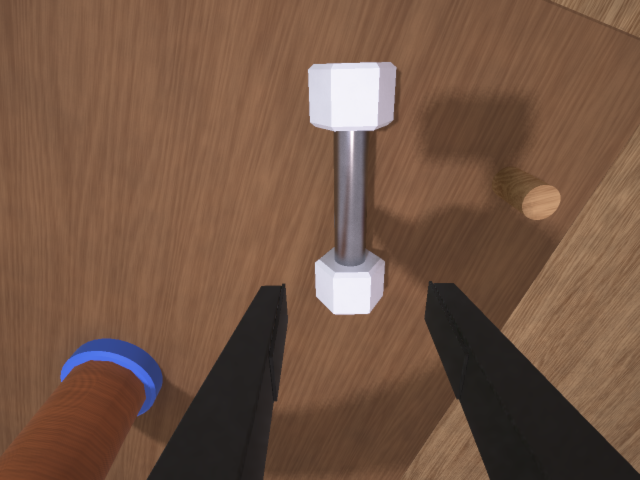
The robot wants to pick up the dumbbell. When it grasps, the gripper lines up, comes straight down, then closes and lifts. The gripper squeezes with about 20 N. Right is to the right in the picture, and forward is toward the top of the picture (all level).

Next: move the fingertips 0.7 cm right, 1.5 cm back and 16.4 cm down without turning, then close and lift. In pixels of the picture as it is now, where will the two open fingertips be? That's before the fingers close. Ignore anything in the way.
[316, 192] and [378, 191]

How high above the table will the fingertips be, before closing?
0.9 cm

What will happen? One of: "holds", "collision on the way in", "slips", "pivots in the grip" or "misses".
holds
